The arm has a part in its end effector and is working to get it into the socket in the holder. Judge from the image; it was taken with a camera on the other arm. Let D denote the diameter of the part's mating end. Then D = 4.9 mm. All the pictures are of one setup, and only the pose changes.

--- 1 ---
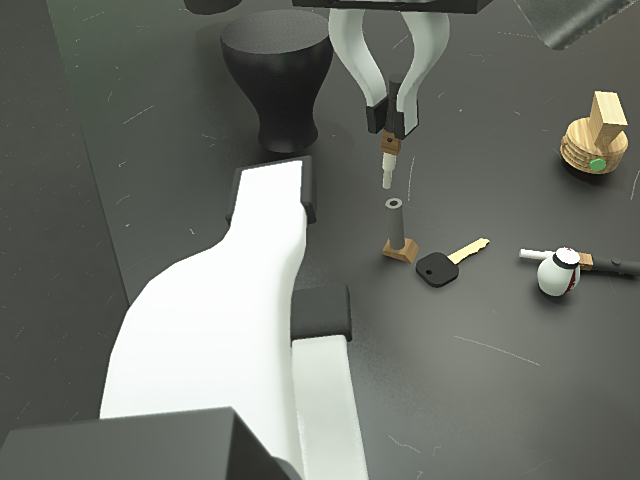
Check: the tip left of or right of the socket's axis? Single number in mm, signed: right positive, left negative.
-3
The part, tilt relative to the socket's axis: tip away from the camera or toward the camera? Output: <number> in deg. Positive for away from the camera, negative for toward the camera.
6
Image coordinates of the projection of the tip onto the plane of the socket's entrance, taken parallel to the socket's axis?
(388, 201)
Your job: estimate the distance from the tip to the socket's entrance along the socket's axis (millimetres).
12 mm

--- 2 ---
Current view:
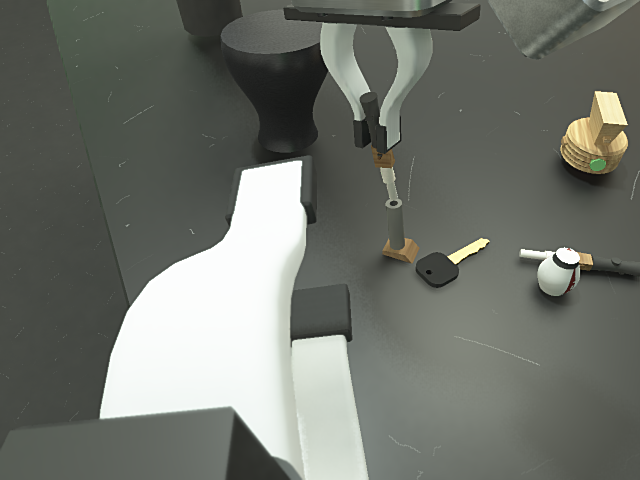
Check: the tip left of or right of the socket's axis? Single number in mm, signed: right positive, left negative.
0
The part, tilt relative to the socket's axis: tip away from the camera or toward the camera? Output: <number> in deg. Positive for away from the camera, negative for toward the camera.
6
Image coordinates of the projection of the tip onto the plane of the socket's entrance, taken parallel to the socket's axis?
(394, 204)
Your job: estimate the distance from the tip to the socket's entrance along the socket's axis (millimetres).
5 mm

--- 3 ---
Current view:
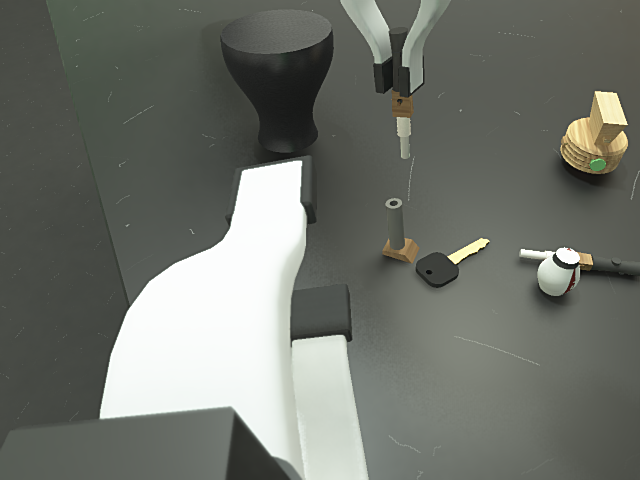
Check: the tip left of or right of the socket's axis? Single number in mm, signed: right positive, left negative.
9
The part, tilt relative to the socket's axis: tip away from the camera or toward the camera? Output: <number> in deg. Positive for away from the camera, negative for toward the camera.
0
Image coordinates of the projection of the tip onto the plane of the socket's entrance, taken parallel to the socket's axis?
(407, 197)
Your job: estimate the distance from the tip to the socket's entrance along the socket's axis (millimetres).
30 mm

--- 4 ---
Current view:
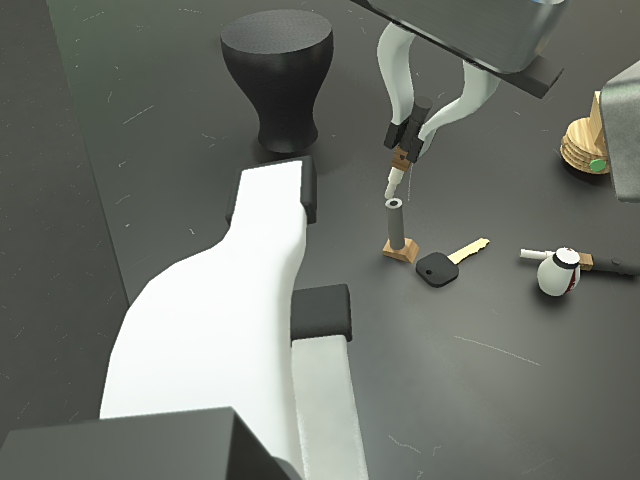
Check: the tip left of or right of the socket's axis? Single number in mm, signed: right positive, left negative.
-3
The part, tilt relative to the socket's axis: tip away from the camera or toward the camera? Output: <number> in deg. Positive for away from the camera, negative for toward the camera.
13
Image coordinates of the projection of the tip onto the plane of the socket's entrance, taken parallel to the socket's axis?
(389, 204)
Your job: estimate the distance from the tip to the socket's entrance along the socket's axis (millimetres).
6 mm

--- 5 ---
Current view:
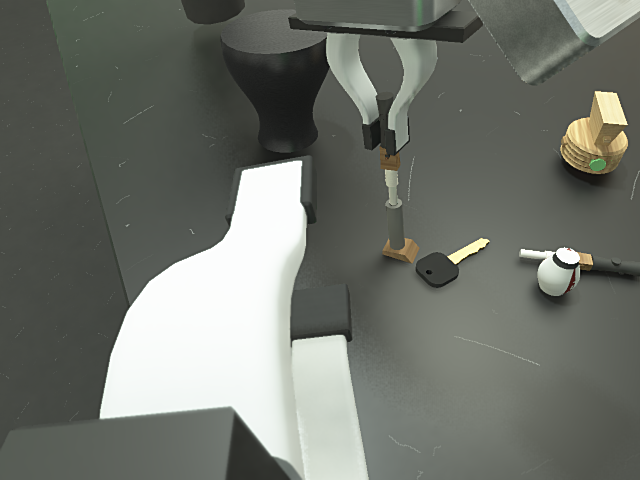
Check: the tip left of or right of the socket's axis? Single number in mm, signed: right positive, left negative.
0
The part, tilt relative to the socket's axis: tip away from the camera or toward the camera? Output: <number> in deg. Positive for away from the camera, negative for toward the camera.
0
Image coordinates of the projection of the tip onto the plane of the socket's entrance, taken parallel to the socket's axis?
(393, 203)
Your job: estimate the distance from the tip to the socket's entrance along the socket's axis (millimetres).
0 mm

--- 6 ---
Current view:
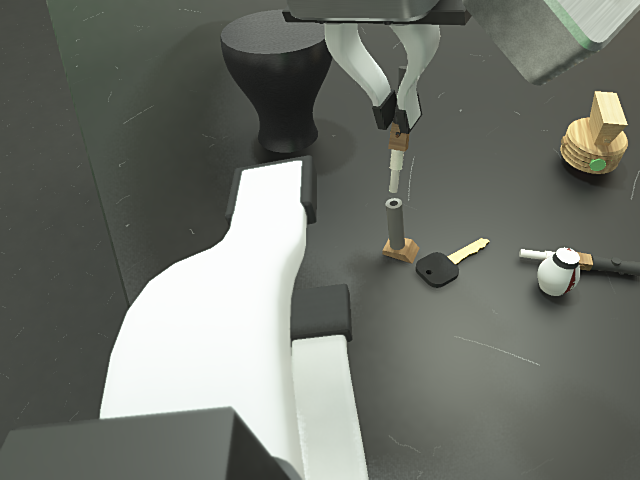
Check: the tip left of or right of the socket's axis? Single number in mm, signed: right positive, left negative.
0
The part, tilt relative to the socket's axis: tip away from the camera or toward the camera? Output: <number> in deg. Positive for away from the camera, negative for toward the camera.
-12
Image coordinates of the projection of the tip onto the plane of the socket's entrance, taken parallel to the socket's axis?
(394, 204)
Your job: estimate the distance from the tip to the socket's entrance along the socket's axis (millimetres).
10 mm

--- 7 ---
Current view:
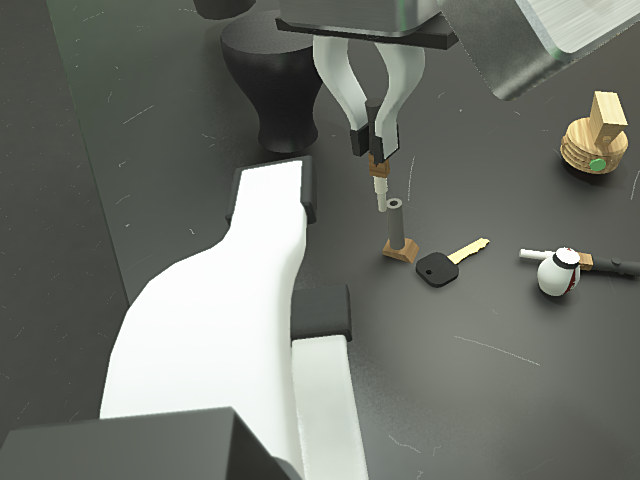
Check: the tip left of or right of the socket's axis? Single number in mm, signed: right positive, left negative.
-7
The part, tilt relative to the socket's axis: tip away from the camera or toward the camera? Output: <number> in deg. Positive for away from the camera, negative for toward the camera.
2
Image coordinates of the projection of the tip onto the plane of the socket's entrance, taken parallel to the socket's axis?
(383, 213)
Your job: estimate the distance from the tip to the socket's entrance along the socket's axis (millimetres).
3 mm
